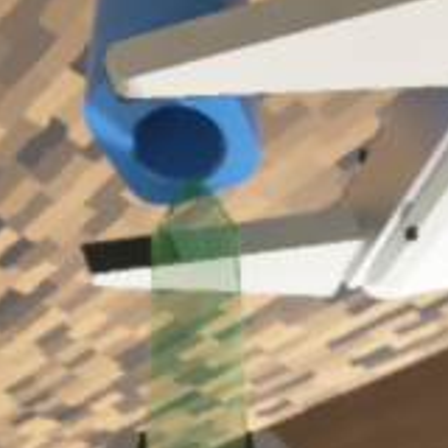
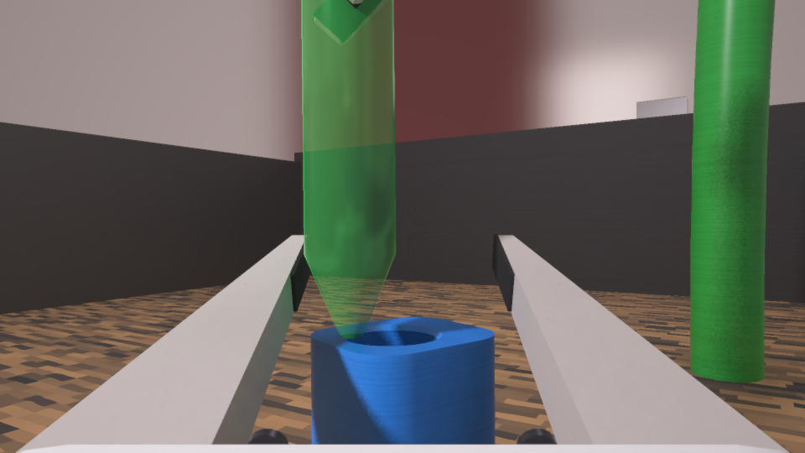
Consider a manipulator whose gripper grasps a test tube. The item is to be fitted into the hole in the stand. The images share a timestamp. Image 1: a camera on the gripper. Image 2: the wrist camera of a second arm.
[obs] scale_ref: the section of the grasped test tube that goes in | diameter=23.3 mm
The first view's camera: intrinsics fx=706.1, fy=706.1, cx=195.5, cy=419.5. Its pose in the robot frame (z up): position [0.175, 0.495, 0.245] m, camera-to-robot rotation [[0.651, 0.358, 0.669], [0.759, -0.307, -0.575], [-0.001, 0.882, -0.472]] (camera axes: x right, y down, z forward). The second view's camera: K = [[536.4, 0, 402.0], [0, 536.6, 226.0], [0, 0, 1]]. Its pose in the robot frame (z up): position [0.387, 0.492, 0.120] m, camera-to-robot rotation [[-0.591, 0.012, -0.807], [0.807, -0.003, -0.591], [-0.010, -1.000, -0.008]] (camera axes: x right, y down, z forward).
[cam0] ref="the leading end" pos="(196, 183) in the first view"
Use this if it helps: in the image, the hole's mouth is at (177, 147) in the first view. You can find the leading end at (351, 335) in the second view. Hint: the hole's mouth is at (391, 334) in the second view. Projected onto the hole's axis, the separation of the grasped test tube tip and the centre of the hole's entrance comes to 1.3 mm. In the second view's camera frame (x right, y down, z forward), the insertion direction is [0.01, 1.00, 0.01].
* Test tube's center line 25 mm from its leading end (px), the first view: (196, 251)
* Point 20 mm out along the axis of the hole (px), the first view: (176, 202)
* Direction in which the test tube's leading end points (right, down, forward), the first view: [0.00, -0.88, 0.47]
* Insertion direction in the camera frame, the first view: [0.00, -0.88, 0.47]
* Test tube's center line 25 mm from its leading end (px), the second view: (350, 238)
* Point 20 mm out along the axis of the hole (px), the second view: (391, 260)
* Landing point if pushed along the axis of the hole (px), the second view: (351, 341)
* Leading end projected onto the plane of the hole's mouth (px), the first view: (196, 180)
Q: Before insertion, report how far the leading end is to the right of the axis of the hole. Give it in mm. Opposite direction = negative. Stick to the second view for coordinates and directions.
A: -11
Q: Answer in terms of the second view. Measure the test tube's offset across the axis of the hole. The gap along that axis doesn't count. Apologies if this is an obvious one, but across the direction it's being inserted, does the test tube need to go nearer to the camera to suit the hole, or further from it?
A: further
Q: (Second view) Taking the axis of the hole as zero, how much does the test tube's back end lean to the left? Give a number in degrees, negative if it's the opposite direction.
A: 0.0
